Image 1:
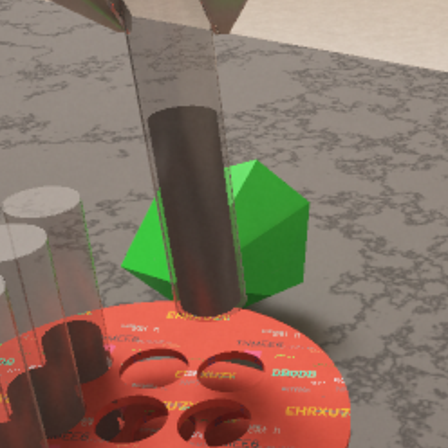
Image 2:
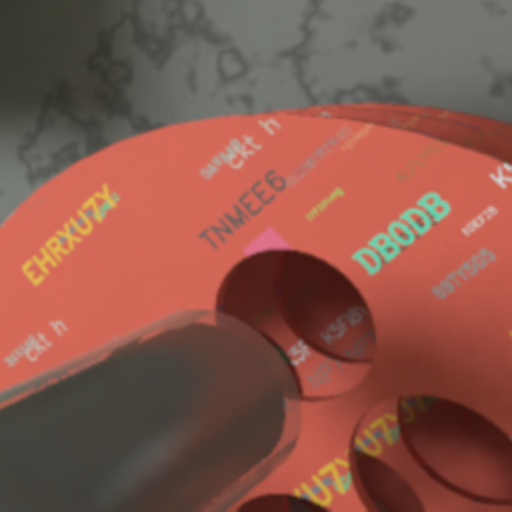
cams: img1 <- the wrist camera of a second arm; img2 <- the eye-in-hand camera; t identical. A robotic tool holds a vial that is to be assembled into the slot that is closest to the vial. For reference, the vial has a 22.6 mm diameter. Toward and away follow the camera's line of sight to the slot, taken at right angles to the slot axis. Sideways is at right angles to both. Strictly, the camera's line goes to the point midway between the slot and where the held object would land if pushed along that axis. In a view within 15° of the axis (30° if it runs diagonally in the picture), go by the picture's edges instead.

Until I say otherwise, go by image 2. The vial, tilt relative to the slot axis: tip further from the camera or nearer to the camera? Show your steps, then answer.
Tip at (215, 391)
30 mm back along its center line: (109, 456)
If it were straight, that would be at (116, 450)
The difference has a component of 9.5 px further from the camera
At about 7.41 px/mm, that's 9.5 / 7.41 = 1.3 mm
Its back end leans asin(1.3 / 30) = 2° that way, so its tip points nearer to the camera
Final answer: Nearer
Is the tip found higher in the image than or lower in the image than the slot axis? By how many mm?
2.7 mm lower
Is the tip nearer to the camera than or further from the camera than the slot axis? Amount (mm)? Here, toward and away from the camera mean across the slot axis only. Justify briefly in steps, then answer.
Image 2: tip at (215, 391), slot at (291, 324)
Image 1: tip at (211, 304), slot at (230, 370)
Let g be the gap along the axis, d the offset away from image 2's camera, and s the offset downward in image 2
s ≈ 2.7 mm
In image 2 it looks 13.3 mm out along the axis: 0.36 g + 0.93 d - 0.02 s = 13.3
In image 1 it looks 22.0 mm out along the axis: 0.8 g + 0.23 d - 0.56 s = 22.0
Solving: g = 28.4 mm, d = 3.4 mm
Final answer: 3.4 mm further
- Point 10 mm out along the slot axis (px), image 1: (228, 347)
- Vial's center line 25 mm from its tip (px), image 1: (200, 235)
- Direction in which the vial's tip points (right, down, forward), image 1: [0.02, 0.85, 0.52]
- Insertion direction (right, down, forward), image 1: [-0.02, 0.85, 0.52]
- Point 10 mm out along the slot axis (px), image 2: (269, 336)
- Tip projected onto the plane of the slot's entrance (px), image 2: (284, 350)
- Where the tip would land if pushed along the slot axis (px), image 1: (218, 374)
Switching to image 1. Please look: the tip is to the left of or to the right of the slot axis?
Left
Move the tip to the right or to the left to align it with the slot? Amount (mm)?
4.1 mm right
